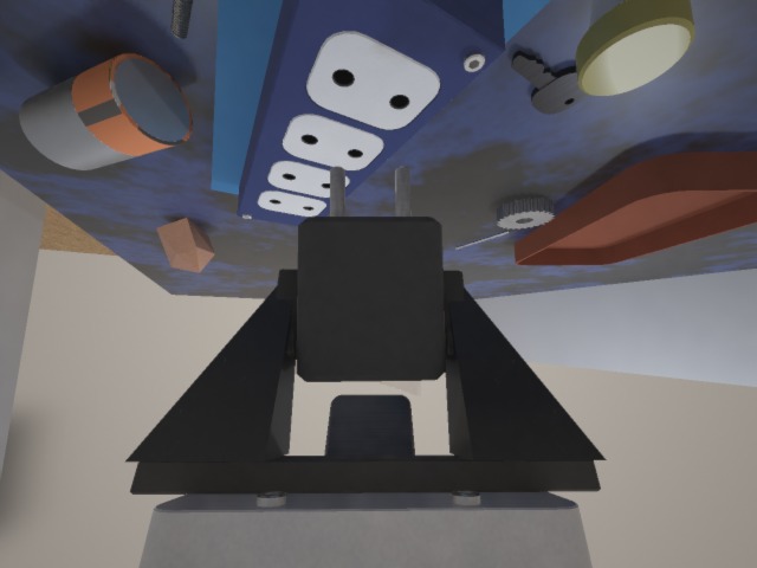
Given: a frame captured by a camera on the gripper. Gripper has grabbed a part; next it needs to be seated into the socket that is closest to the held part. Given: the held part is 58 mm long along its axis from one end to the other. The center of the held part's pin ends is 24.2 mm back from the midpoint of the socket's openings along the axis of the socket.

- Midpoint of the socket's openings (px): (372, 90)
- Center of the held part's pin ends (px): (370, 168)
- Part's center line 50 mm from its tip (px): (371, 341)
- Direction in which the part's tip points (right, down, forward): [-0.01, -1.00, 0.08]
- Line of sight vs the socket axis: 50 deg
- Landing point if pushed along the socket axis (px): (370, 94)
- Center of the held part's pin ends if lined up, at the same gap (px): (372, 166)

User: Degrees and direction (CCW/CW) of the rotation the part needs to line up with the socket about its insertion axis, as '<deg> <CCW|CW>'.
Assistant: 28 CW

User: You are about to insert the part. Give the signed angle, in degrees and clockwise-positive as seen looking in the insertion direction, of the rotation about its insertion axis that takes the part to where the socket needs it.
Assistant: +28°

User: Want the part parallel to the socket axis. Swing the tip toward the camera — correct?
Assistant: No

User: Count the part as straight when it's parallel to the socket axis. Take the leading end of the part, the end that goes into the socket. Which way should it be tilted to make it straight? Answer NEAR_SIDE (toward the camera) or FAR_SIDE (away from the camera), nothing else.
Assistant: FAR_SIDE

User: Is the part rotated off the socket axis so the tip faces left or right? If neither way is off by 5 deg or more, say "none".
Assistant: none

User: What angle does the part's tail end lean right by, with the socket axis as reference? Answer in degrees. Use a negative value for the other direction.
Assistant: 1

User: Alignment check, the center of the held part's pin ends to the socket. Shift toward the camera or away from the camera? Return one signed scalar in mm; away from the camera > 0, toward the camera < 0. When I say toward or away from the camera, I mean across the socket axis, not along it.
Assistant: -1.4

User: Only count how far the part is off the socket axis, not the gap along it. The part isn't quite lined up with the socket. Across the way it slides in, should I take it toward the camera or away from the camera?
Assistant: toward
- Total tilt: 3 deg
